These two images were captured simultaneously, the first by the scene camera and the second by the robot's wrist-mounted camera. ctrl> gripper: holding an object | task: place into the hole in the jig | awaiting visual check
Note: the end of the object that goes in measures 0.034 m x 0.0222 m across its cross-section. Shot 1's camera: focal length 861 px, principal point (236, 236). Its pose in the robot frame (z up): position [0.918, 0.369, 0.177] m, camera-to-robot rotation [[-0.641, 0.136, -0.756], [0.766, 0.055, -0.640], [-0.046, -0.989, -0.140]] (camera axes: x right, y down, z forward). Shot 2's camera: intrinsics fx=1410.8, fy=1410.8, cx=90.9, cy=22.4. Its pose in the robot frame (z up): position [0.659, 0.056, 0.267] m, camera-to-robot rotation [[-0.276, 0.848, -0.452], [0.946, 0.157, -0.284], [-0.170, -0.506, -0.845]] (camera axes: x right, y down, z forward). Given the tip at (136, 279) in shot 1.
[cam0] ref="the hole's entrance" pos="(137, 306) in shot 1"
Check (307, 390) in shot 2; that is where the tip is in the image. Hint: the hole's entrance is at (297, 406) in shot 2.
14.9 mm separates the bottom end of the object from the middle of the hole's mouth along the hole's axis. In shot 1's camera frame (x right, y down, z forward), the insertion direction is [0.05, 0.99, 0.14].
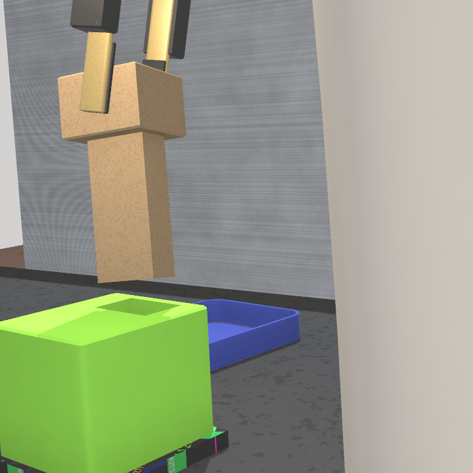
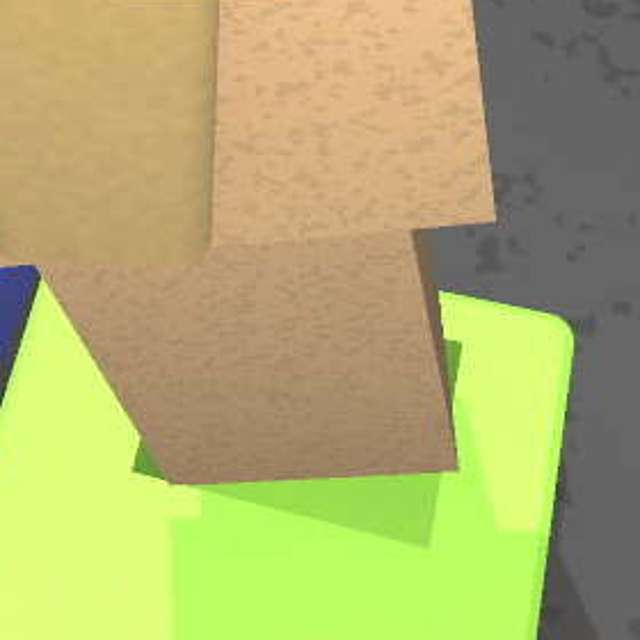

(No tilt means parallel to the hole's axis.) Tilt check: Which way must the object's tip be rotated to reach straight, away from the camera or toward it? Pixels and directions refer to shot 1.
The tip must be rotated 10° away from the camera.
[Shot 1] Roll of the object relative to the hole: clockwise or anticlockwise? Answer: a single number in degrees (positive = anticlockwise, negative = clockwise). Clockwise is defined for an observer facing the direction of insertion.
15
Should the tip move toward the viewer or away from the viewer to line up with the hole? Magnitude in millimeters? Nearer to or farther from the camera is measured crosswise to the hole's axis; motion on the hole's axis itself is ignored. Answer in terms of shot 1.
away, 2.7 mm
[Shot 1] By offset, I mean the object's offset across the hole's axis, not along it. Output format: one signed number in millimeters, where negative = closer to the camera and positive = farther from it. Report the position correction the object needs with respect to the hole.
2.7
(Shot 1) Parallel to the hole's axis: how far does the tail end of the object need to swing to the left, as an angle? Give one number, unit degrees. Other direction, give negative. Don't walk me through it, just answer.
-1
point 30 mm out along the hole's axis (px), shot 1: (134, 250)
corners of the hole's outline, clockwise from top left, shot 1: (94, 307), (131, 297), (181, 305), (145, 315)
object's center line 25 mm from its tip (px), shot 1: (133, 232)
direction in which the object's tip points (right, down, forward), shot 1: [0.08, 1.00, -0.04]
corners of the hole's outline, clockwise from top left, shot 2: (181, 281), (463, 342), (428, 548), (131, 471)
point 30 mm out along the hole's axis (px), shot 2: (285, 334)
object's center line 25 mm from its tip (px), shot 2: (271, 293)
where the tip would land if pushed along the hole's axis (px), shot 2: (311, 422)
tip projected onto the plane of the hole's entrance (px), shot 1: (138, 307)
